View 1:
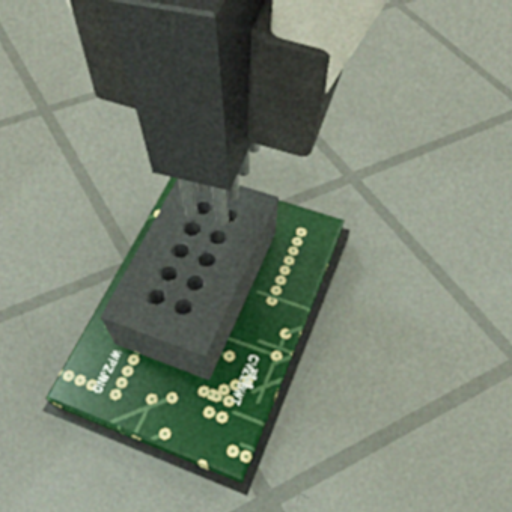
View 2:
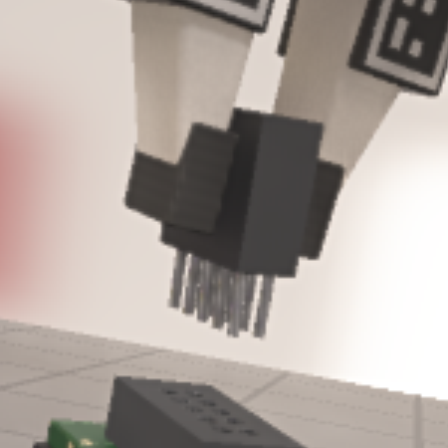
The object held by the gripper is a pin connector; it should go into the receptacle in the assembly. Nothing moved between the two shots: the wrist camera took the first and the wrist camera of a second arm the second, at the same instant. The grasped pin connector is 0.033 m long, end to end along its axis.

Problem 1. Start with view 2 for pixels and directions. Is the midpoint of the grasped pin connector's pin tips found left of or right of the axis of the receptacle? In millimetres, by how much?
1.9 mm left

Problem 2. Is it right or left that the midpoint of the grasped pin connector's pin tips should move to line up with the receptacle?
right

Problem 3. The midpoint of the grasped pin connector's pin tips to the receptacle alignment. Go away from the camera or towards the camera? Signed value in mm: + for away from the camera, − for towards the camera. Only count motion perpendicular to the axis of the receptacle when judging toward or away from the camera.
-9.8

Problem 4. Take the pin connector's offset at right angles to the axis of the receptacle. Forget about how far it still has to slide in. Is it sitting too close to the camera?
No

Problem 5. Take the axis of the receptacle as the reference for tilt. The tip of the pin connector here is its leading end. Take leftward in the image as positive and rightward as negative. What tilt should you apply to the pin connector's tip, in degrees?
3.0°

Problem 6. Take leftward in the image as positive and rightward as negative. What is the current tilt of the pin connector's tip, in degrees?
-3.0°

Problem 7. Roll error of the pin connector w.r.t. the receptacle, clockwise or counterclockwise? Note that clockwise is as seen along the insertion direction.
counterclockwise

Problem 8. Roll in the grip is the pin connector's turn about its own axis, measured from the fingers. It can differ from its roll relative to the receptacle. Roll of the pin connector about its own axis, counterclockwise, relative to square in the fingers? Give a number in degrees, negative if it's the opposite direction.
-0.1

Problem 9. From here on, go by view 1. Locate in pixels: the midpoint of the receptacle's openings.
(193, 254)

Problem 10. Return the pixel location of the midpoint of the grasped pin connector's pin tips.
(228, 168)

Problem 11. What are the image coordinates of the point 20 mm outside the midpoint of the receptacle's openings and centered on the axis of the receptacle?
(181, 174)

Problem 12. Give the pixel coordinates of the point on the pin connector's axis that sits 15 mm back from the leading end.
(221, 84)

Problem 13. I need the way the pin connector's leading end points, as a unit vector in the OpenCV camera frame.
[0.07, 0.41, 0.91]

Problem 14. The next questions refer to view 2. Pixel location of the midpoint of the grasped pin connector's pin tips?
(214, 321)

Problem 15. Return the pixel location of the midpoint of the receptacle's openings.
(207, 410)

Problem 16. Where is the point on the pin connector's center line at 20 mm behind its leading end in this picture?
(234, 198)

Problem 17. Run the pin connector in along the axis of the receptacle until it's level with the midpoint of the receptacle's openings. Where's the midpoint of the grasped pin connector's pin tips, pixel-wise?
(199, 395)

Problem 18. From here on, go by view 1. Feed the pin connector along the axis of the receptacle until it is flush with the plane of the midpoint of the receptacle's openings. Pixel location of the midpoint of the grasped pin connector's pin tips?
(230, 219)

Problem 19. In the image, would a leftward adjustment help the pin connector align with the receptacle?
Yes

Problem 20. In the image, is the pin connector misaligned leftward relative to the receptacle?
No
